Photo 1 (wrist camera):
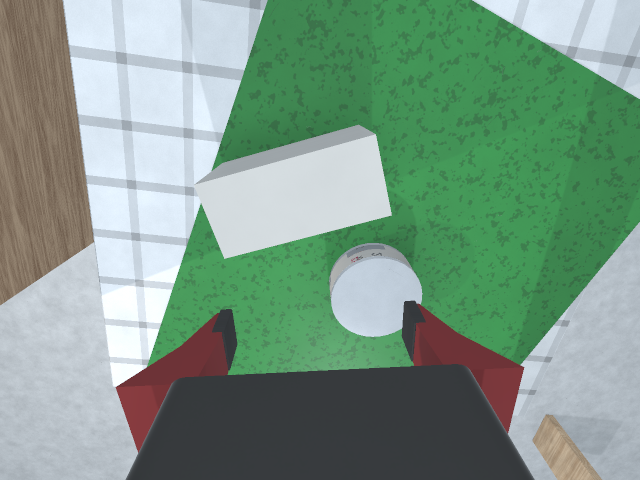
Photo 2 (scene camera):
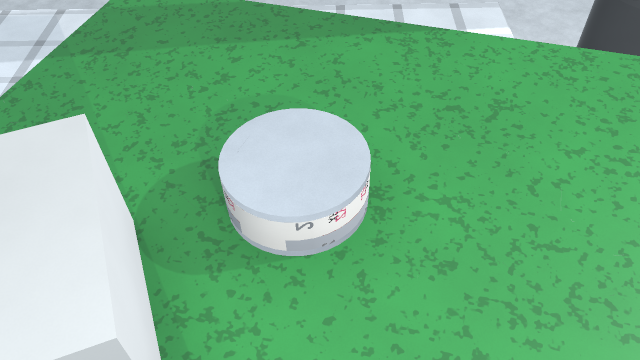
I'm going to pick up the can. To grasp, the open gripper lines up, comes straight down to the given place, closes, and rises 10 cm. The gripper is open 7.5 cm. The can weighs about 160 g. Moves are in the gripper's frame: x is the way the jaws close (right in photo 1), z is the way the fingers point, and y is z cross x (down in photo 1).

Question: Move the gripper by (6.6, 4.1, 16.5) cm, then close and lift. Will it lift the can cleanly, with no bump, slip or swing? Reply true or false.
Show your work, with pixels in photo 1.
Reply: Open fingertips: (346, 251) and (426, 247)
Their height above the table: 1.6 cm
Way in: a finger hits the can at (348, 269).
Answer: false
